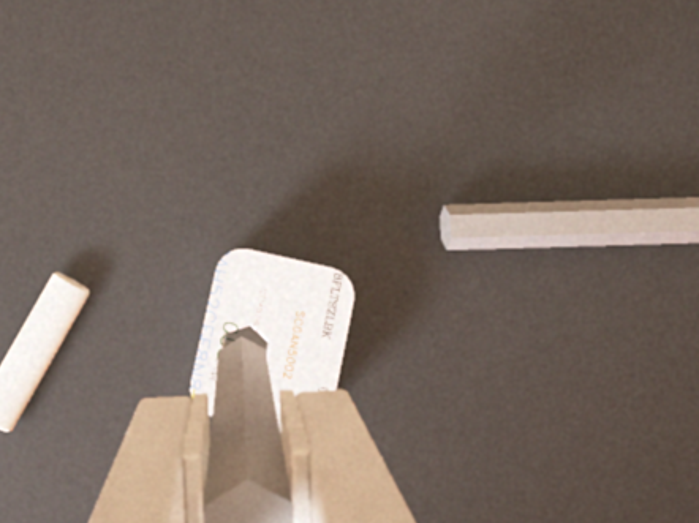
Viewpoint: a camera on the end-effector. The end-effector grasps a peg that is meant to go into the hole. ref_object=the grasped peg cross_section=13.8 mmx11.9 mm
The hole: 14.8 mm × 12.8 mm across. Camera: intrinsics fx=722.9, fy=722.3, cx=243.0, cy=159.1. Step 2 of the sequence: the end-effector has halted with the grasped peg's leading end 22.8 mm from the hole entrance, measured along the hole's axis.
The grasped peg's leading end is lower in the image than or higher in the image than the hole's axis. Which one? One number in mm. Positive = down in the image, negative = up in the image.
0
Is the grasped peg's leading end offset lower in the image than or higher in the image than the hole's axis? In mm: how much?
0 mm
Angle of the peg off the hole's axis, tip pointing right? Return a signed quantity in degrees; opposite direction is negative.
-2
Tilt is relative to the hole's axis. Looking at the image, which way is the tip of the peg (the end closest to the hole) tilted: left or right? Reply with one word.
left
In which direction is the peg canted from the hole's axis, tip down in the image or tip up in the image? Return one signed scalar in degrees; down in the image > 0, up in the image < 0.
-6
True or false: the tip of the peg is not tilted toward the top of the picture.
False
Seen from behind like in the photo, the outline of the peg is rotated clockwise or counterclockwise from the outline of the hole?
counterclockwise
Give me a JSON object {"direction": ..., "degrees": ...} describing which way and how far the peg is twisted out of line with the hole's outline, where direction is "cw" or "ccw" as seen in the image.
{"direction": "ccw", "degrees": 15}
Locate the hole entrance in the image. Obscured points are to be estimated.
[244, 351]
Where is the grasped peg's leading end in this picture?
[242, 363]
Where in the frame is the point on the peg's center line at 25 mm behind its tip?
[243, 393]
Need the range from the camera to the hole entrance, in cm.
21.2 cm
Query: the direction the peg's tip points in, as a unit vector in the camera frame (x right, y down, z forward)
[-0.01, 0.02, 1.00]
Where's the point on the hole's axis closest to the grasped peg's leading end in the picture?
[242, 362]
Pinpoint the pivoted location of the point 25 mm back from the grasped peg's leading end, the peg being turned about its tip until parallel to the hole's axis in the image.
[239, 380]
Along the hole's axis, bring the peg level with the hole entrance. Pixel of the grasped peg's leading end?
[244, 352]
